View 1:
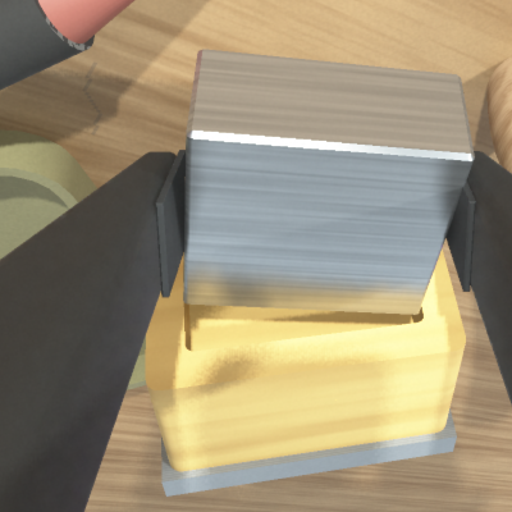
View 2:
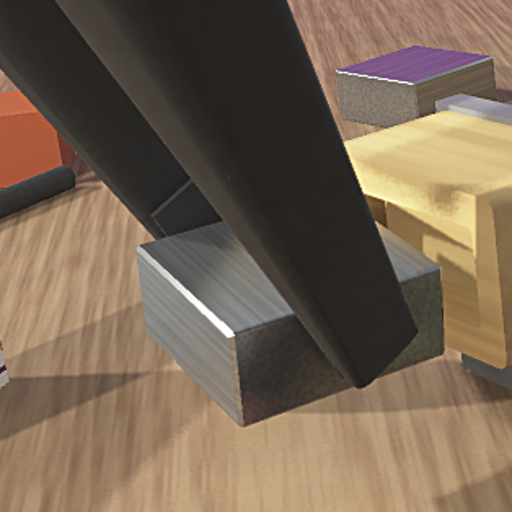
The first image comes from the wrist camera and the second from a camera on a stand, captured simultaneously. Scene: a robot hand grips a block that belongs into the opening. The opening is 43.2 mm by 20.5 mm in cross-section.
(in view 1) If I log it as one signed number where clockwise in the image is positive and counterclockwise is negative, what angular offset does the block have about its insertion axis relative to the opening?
7°
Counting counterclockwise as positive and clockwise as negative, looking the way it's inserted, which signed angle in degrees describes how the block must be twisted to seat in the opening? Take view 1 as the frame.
7°
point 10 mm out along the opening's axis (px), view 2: [365, 269]
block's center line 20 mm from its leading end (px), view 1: [317, 197]
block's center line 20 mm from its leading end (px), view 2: [296, 297]
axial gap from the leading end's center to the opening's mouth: 4.3 mm
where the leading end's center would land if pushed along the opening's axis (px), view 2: [405, 261]
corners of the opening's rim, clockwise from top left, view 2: [336, 184], [471, 228], [481, 330], [348, 277]
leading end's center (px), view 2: [387, 268]
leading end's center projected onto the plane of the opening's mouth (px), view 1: [304, 281]
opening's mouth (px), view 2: [406, 254]
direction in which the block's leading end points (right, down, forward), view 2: [0.82, -0.25, 0.52]
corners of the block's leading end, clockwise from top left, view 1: [197, 223], [407, 236], [414, 313], [187, 302]
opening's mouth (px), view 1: [302, 289]
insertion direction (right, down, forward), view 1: [-0.08, 0.68, 0.73]
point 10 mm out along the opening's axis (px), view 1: [301, 257]
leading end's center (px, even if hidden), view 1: [304, 267]
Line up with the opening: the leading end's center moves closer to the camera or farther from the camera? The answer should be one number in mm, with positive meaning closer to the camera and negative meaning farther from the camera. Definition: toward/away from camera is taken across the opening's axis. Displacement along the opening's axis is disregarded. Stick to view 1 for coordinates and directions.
1.8
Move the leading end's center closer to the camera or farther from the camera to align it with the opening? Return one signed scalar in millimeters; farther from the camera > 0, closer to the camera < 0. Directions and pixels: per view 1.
-1.8
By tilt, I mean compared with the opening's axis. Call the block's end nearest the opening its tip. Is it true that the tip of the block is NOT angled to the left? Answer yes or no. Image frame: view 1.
no
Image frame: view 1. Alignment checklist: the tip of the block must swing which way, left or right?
right
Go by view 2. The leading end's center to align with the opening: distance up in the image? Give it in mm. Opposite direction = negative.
1.3
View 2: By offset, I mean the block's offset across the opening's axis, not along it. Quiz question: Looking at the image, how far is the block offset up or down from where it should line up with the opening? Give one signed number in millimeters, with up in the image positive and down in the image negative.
-1.3 mm
